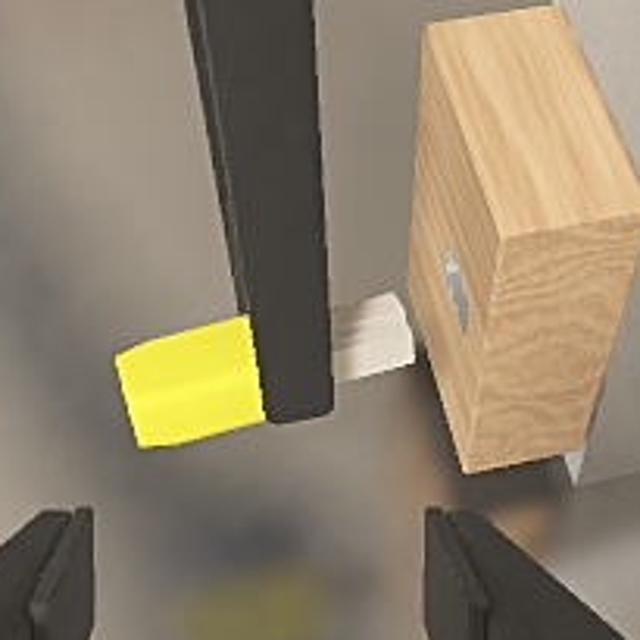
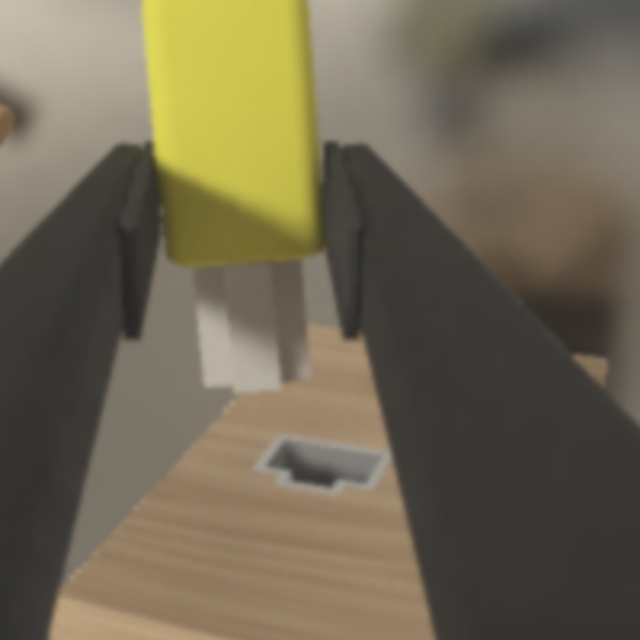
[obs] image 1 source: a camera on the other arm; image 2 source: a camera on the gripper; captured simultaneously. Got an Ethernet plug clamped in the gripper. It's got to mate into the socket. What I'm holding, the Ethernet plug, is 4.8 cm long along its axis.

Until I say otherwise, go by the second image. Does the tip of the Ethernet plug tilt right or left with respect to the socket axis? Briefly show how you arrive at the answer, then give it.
Tip at [257, 373]
30 mm back along its center line: [235, 112]
If it were straight, that would be at [258, 113]
The difference has a component of 23.5 px left
At about 9.48 px/mm, that's 23.5 / 9.48 = 2.5 mm
Its rear end leans asin(2.5 / 30) = 5° that way, so its tip points right
Answer: Right
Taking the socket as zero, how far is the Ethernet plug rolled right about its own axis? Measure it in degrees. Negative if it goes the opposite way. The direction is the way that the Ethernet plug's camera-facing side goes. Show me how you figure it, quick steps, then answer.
Across its tip, its midline runs from [205, 377] to [309, 369]
Matched to the socket, that would run from [209, 369] to [306, 376]
So it's rolled about 21° right
Answer: 21
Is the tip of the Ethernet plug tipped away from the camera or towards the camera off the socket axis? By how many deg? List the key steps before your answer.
Tip at [257, 373]
30 mm back along its center line: [235, 112]
If it were straight, that would be at [258, 113]
The difference has a component of 1.9 px away from the camera
At about 2.2 px/mm, that's 1.9 / 2.2 = 0.9 mm
Its rear end leans asin(0.9 / 30) = 2° that way, so its tip points towards the camera
Answer: Towards, 2°
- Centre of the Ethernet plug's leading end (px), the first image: [402, 327]
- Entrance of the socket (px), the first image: [456, 289]
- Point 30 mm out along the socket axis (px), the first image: [287, 321]
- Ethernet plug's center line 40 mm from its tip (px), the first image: [173, 389]
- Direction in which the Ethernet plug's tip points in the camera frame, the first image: [0.96, -0.26, 0.12]
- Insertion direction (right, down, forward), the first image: [0.98, -0.18, 0.07]
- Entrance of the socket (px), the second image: [324, 461]
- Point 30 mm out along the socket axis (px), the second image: [329, 218]
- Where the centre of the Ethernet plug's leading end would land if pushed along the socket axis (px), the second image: [256, 462]
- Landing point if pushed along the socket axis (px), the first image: [468, 314]
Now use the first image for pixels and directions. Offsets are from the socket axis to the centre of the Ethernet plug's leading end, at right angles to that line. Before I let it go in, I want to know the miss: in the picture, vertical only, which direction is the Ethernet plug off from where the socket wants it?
Down
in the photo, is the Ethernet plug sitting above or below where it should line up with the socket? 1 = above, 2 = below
2
